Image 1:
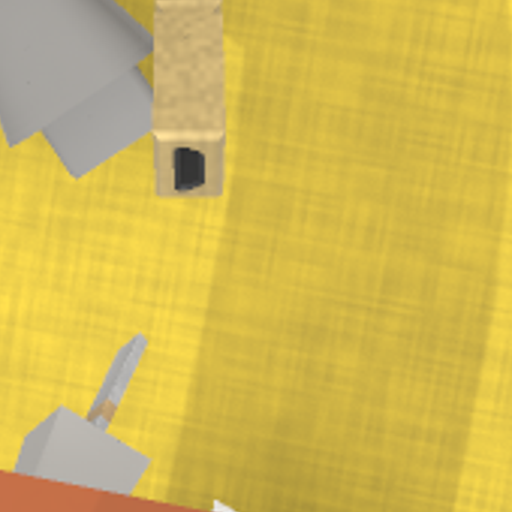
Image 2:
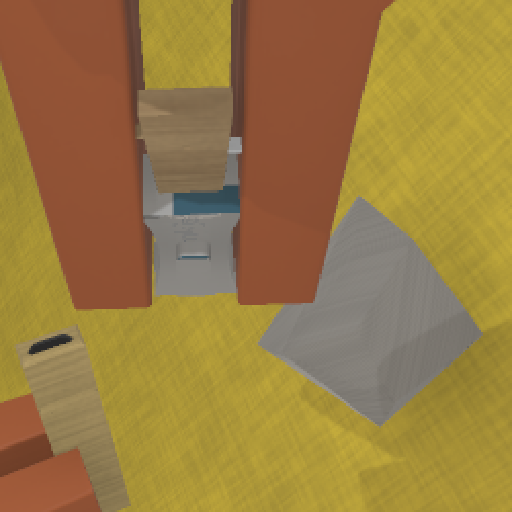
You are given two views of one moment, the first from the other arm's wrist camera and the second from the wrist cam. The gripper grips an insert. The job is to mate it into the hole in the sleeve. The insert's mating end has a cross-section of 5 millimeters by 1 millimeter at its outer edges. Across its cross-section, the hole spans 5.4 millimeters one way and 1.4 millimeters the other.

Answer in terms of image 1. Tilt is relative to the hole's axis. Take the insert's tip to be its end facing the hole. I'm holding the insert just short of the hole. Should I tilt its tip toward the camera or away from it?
Toward the camera.

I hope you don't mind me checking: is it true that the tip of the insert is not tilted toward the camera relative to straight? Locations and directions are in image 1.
Yes

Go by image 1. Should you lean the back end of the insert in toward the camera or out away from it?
away

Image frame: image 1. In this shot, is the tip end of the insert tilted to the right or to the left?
It's tilted to the right.

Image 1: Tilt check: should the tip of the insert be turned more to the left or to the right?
left

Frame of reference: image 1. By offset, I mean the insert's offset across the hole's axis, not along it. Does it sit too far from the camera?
Yes.

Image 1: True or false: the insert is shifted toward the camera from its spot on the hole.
False

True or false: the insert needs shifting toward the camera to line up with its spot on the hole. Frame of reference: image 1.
True

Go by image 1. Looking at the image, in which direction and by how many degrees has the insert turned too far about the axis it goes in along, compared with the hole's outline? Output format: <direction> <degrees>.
clockwise 21

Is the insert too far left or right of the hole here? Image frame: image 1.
left

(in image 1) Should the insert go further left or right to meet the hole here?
right
